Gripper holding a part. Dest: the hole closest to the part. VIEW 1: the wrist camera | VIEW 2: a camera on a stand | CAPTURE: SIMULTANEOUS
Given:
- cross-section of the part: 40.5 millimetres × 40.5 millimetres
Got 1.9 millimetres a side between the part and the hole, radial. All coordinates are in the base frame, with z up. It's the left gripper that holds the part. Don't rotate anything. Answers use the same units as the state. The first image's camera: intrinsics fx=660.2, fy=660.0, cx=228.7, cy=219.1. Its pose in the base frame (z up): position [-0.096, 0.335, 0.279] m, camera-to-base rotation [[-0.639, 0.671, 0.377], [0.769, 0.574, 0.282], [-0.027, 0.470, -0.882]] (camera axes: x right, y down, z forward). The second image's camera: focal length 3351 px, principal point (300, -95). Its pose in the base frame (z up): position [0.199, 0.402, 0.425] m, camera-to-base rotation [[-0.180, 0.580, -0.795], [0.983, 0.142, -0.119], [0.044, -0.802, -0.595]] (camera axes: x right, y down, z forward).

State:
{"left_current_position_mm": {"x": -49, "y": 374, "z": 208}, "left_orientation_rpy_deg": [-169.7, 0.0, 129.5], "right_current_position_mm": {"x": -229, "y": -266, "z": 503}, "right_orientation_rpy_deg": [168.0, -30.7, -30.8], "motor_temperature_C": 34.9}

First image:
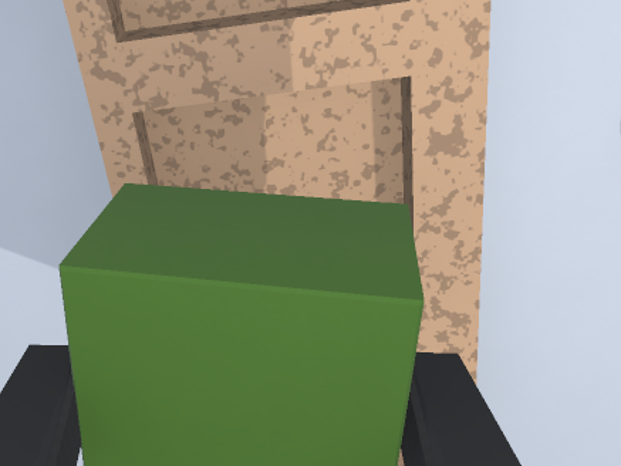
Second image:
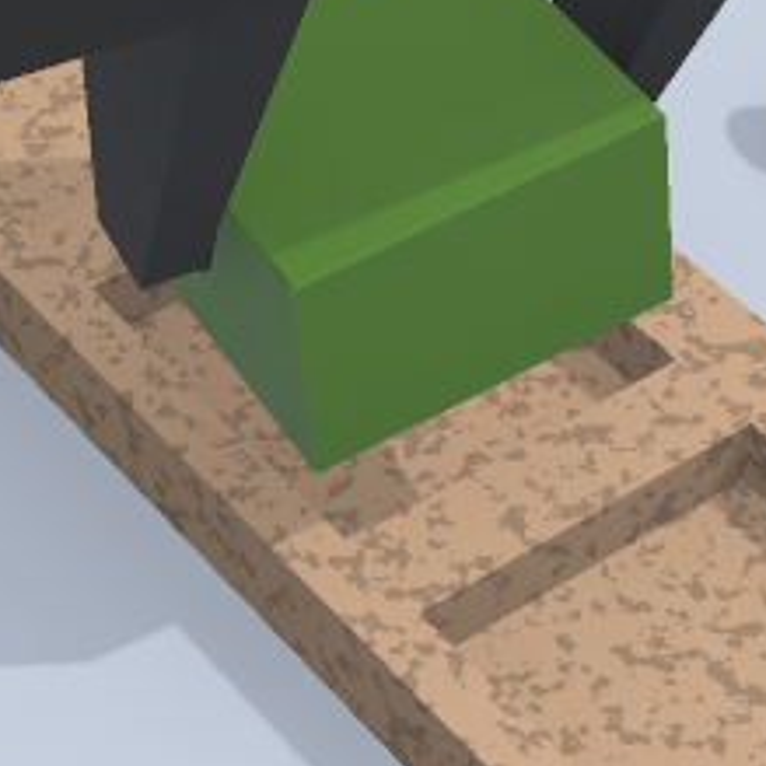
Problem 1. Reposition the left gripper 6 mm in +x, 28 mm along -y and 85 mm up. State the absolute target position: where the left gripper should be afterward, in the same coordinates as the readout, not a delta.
{"x": -43, "y": 346, "z": 293}
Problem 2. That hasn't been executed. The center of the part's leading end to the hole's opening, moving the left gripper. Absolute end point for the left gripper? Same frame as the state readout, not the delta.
{"x": -58, "y": 372, "z": 191}
